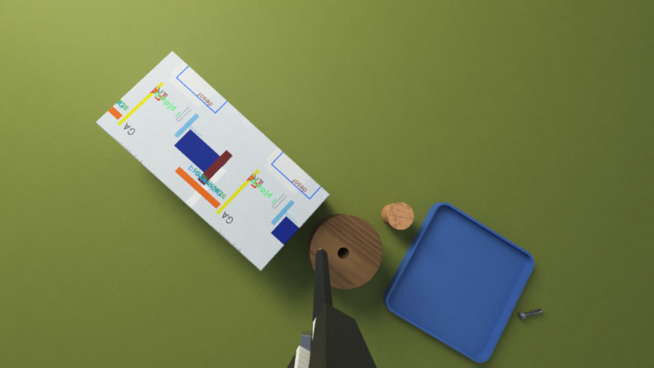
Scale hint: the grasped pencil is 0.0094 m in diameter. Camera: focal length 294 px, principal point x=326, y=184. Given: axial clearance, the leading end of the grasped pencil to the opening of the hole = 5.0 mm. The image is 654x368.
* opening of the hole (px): x=343, y=253
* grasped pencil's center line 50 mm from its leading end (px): x=321, y=267
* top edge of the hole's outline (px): x=343, y=247
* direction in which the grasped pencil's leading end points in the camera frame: [-0.03, -0.03, 1.00]
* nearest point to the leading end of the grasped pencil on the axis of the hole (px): x=344, y=254
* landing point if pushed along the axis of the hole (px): x=320, y=247
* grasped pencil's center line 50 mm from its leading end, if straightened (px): x=327, y=258
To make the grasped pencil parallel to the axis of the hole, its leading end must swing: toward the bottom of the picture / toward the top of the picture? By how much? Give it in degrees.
down, 6.2 deg
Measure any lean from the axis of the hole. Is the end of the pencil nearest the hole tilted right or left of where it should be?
right
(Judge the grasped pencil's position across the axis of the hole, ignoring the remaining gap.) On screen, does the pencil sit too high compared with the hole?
Yes
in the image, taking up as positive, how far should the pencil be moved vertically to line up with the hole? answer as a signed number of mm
-5.2 mm
